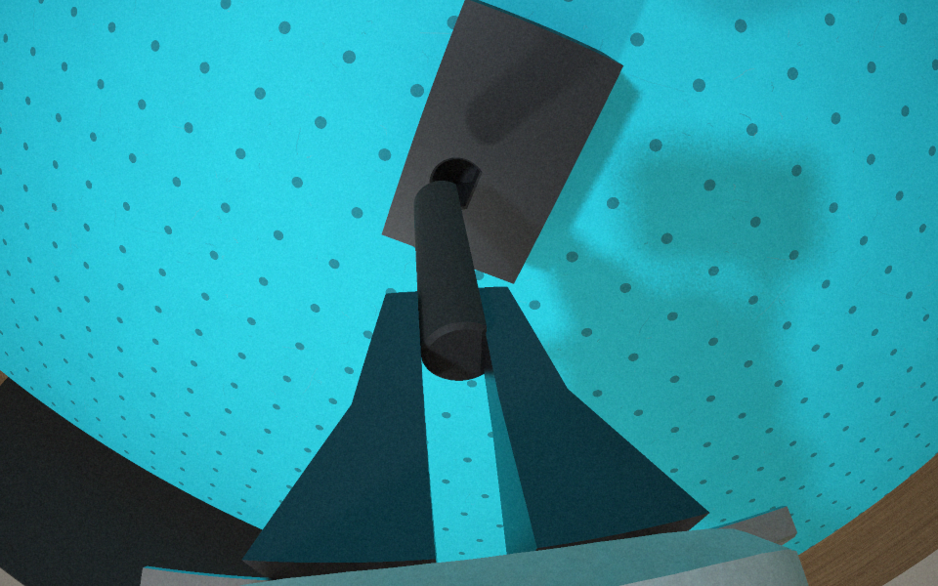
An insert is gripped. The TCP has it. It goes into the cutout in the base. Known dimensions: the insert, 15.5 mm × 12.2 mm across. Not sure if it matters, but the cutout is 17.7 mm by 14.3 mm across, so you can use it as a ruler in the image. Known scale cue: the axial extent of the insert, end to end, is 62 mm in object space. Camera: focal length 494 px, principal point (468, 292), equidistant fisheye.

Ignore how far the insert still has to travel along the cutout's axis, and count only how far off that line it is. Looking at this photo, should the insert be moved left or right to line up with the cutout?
It should be moved right.
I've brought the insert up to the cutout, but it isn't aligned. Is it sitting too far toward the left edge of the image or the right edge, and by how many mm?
The left edge, 3.0 mm
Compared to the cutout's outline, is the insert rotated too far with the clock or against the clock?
against
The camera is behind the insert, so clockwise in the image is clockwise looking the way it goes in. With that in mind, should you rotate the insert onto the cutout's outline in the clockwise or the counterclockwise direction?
Rotate it in the clockwise direction.
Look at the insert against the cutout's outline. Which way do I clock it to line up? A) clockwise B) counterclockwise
A
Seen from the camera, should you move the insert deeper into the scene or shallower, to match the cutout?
Deeper
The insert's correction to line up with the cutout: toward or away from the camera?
Away
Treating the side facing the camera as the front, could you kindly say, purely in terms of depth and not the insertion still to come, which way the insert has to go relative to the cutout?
Toward the back
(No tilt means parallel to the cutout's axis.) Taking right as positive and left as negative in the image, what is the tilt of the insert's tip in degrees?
-13°
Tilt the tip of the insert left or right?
Right
